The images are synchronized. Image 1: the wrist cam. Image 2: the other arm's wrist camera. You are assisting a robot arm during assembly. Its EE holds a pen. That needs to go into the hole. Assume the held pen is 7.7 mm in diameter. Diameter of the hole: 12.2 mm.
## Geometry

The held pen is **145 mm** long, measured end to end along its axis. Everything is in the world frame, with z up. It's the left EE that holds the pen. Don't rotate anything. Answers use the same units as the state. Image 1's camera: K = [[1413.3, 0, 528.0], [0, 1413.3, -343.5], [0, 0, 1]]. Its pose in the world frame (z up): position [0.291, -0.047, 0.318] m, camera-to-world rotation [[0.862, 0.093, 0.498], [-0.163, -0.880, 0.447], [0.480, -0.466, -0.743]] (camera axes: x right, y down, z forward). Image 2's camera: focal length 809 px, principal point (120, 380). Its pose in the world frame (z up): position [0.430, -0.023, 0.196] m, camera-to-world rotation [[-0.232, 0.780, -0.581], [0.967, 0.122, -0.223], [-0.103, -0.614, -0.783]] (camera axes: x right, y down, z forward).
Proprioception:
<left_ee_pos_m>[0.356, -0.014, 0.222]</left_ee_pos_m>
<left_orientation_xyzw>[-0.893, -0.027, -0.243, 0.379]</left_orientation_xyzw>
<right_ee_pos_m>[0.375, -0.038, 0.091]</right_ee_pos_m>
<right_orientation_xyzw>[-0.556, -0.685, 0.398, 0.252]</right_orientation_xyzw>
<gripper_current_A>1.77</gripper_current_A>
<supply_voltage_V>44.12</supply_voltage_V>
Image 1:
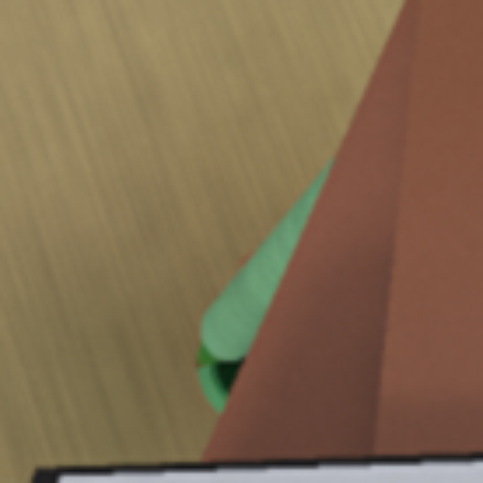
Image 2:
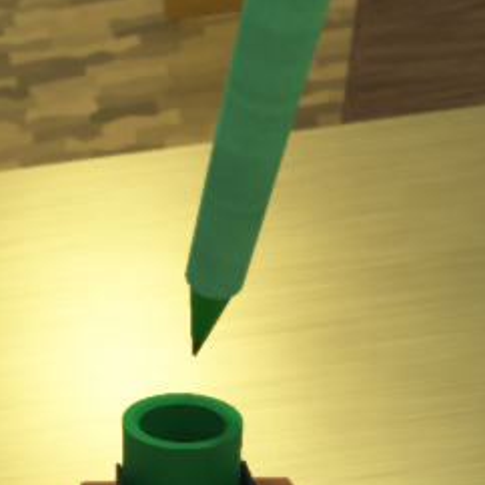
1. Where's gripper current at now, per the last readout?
1.77 A
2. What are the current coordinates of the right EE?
[0.375, -0.038, 0.091]
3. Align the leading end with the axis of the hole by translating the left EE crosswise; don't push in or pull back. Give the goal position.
[0.362, -0.014, 0.225]
